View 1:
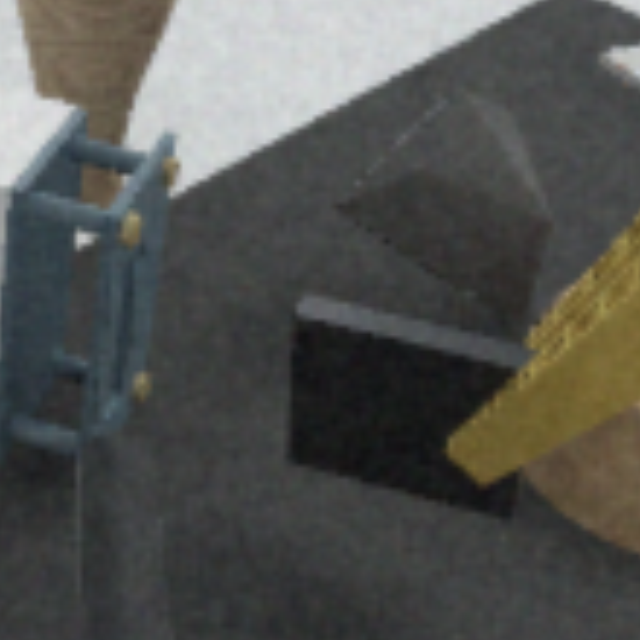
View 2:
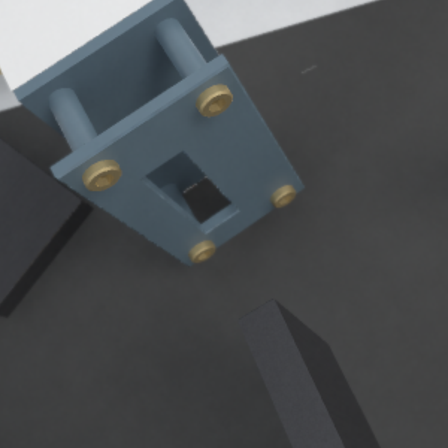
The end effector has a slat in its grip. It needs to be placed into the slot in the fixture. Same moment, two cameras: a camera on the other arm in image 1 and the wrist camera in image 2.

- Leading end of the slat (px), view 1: [296, 379]
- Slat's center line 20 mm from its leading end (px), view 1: [398, 405]
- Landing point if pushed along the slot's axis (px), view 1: [127, 330]
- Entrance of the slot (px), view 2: [195, 196]
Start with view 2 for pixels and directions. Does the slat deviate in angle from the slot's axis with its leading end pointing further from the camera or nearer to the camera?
Further
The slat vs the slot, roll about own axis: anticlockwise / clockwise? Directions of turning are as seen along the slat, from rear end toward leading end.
Anticlockwise
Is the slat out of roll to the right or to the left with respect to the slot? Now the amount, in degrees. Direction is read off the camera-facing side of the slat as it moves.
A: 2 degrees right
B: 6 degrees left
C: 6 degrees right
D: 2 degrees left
D
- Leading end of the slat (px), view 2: [287, 332]
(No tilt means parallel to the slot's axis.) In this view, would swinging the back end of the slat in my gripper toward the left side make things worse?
Yes
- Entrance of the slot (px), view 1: [124, 332]
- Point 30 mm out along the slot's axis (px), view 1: [276, 377]
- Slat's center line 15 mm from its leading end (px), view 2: [323, 409]
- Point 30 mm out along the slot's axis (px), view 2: [269, 321]
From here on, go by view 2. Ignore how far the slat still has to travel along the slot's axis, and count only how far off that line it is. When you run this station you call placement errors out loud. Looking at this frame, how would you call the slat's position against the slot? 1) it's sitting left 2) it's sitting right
2
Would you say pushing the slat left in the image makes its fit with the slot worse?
No
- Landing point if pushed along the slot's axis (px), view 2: [203, 193]
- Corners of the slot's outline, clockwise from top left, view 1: [142, 241], [122, 394], [107, 419], [127, 264]
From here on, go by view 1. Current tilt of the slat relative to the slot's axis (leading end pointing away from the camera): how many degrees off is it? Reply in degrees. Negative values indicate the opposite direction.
8
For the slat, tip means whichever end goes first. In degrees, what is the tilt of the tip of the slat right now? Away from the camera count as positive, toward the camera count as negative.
+8°
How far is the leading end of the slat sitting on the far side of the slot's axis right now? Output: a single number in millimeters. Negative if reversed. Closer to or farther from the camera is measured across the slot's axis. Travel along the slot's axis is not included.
2
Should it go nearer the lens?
Yes
